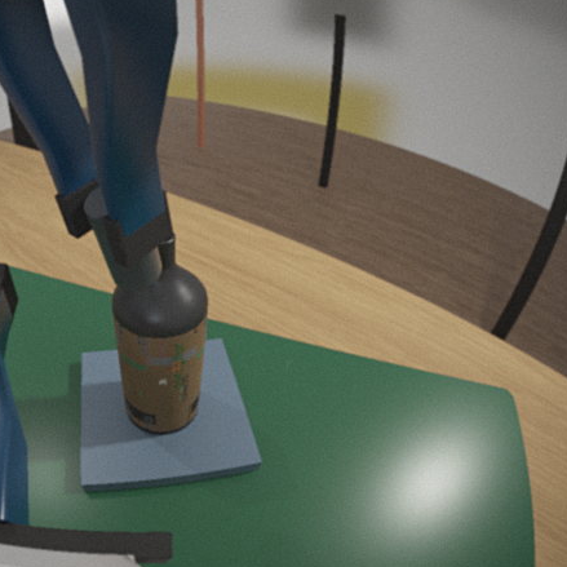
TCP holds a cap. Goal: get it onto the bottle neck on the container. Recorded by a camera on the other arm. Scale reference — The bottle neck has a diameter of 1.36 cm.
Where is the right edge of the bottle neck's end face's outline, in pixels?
x=175, y=234
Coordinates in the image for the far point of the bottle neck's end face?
x=157, y=226
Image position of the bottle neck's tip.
x=158, y=235
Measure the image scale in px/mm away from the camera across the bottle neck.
1.3
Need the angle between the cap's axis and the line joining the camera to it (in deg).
42°
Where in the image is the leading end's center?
x=136, y=270
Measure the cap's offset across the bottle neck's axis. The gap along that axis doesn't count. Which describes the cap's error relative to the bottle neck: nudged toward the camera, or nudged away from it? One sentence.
It's nudged toward the camera.
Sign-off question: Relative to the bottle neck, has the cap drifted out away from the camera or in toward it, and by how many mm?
In toward the camera, 26.9 mm
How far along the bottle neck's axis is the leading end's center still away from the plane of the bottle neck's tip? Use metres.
0.0025 m
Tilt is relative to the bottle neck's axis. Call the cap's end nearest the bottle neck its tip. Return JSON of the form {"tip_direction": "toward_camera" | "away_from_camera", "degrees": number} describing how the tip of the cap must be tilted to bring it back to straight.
{"tip_direction": "toward_camera", "degrees": 14}
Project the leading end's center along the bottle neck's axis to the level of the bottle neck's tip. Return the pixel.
x=137, y=276
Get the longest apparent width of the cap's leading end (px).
51 px
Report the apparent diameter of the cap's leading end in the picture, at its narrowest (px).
38 px
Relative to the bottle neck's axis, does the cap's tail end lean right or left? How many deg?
Left, 9°
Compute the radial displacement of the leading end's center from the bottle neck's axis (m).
0.0282 m
